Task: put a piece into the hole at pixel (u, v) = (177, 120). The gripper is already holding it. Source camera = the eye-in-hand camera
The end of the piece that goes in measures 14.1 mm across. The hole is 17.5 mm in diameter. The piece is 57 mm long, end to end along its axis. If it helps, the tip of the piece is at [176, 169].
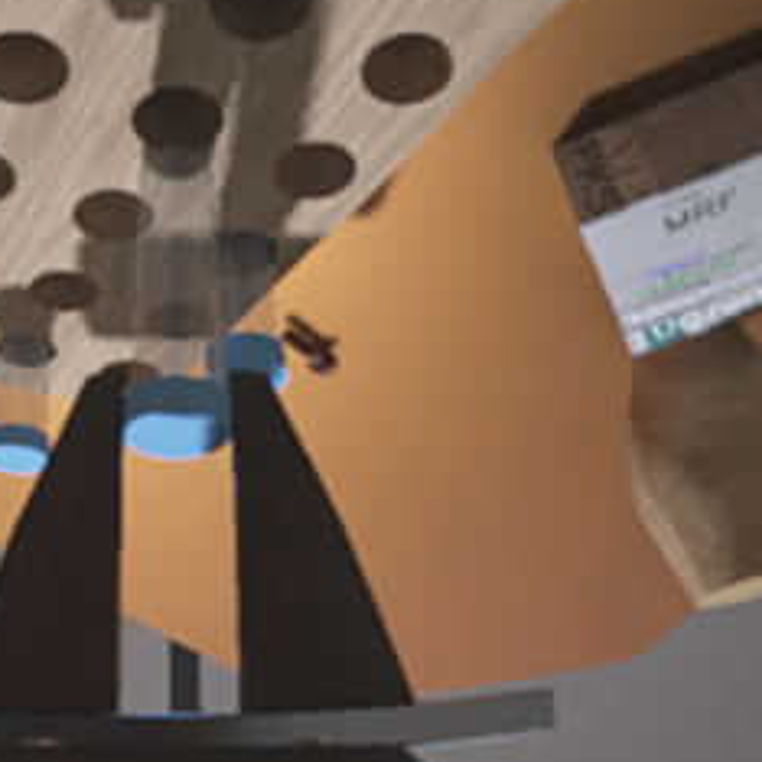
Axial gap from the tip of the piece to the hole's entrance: 1.8 mm
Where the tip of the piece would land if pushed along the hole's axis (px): [176, 162]
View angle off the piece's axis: 46 degrees
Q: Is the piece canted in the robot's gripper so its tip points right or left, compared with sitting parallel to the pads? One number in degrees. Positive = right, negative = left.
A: 0
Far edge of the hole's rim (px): [178, 153]
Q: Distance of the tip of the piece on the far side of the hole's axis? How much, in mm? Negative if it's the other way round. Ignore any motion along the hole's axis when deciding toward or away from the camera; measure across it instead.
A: 11.3
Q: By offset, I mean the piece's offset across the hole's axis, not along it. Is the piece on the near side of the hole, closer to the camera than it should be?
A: No
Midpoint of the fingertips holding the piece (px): [177, 376]
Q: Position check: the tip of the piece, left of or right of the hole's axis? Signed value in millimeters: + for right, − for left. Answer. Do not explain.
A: -0.4
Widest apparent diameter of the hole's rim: 94 px
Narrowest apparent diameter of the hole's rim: 68 px
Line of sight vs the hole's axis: 43 degrees
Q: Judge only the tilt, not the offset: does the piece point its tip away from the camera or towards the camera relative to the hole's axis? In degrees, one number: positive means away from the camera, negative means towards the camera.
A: 0
